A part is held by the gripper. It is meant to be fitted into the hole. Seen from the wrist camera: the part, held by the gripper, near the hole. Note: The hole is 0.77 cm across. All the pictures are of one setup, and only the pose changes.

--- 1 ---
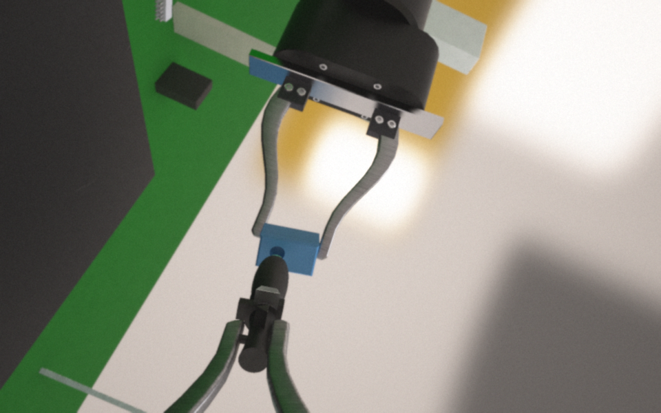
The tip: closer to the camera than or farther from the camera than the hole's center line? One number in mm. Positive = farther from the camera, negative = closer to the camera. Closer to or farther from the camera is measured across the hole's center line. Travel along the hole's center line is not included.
0.0

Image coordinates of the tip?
(275, 261)

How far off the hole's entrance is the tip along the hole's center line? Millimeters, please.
8.5 mm

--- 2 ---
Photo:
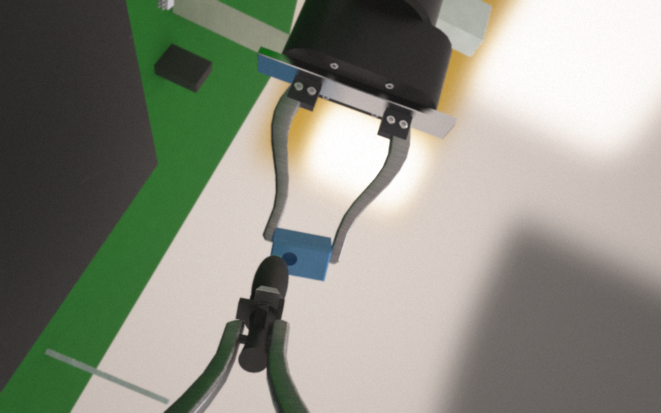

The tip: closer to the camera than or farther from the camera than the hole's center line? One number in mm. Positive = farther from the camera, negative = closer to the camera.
-1.3

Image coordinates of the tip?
(275, 261)

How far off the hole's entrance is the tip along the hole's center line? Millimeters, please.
6.3 mm

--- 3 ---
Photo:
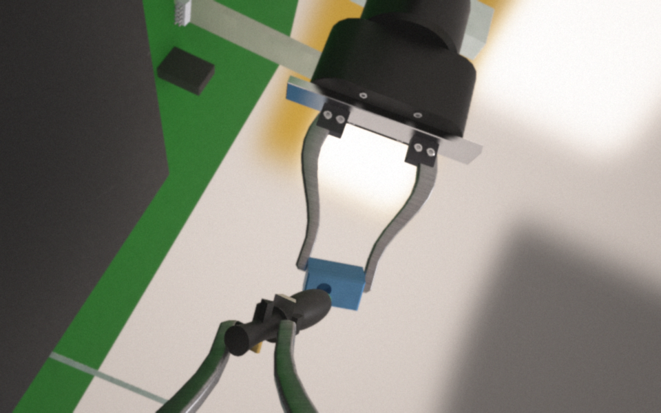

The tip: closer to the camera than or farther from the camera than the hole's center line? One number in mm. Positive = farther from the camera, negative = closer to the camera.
-2.7

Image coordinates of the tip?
(325, 299)

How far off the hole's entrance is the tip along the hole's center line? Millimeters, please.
12.7 mm
